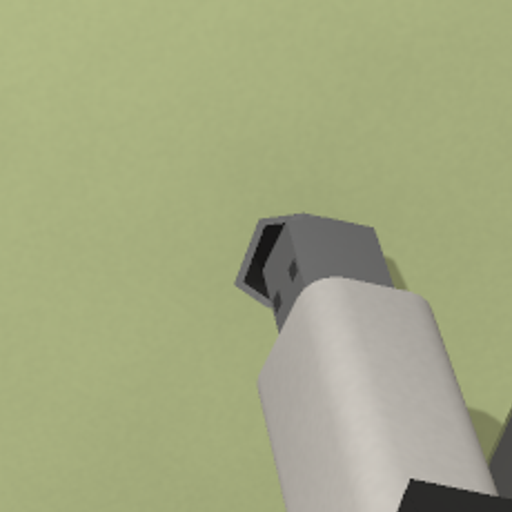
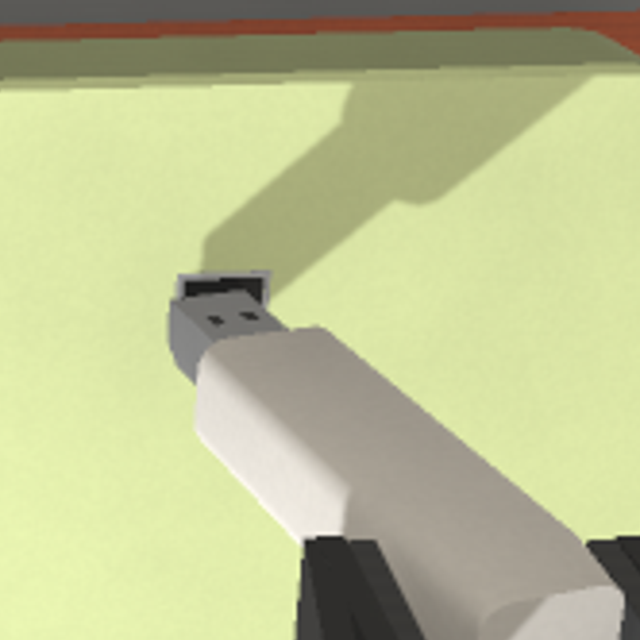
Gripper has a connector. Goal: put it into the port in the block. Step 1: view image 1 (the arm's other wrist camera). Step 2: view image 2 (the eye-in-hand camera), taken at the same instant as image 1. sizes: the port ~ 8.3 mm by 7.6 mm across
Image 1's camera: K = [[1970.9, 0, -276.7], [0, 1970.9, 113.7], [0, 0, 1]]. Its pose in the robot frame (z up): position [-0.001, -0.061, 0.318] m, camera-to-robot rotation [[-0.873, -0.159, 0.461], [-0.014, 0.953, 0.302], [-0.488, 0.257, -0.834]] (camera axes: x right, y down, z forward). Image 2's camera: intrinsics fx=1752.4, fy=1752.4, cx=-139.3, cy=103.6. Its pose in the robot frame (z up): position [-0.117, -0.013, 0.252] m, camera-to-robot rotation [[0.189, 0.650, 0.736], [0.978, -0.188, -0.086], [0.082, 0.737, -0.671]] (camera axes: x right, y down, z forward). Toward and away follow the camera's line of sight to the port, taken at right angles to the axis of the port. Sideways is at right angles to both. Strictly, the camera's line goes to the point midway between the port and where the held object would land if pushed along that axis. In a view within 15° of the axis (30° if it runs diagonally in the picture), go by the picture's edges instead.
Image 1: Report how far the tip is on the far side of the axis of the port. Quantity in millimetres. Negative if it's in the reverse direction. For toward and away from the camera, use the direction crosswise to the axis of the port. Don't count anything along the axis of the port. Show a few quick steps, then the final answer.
Image 1: tip at (314, 252), port at (294, 262)
Image 2: tip at (203, 327), port at (221, 312)
Let g be the gap along the axis, d the offset away from image 1's camera, and s the offset to the right in image 1
s ≈ 1.9 mm
In image 1 it looks -0.1 mm out along the axis: 0.53 g + 0.85 d - 0.01 s = -0.1
In image 2 it looks -2.3 mm across the axis (right is positive): 0.99 d - 0.16 s = -2.3
Solving: g = 3.1 mm, d = -2.0 mm
Answer: -2.0
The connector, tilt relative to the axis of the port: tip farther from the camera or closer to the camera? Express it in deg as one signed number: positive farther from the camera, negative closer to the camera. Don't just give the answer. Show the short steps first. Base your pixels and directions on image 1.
Tip at (314, 252)
20 mm back along its center line: (361, 413)
If it were straight, that would be at (381, 376)
The difference has a component of 28.6 px farther from the camera
At about 10.87 px/mm, that's 28.6 / 10.87 = 2.6 mm
Its tail end leans asin(2.6 / 20) = 7° that way, so its tip points closer to the camera
Answer: -7
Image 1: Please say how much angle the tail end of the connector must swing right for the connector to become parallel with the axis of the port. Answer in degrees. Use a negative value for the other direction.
+7
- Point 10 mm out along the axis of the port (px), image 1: (324, 320)
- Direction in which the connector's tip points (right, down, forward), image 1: [0.06, -0.57, 0.82]
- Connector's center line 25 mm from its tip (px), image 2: (336, 452)
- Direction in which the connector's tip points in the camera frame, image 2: [-0.28, -0.31, 0.91]
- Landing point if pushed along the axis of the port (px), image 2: (194, 313)
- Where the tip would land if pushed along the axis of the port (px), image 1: (305, 235)
